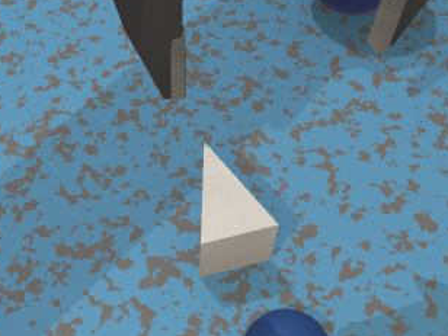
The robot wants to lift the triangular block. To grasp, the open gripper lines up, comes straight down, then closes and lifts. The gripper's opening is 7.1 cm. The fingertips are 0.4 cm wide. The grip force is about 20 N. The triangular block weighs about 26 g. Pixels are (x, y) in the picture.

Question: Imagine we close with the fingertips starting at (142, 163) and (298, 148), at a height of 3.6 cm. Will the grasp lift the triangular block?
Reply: No
